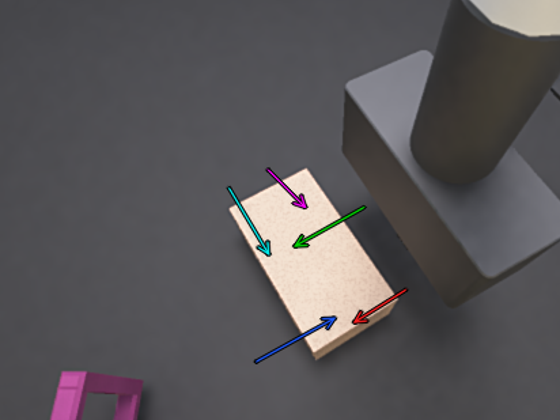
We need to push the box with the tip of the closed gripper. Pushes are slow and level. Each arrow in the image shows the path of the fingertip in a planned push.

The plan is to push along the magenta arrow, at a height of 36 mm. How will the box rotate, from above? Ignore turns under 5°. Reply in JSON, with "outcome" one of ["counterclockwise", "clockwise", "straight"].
{"outcome": "clockwise"}
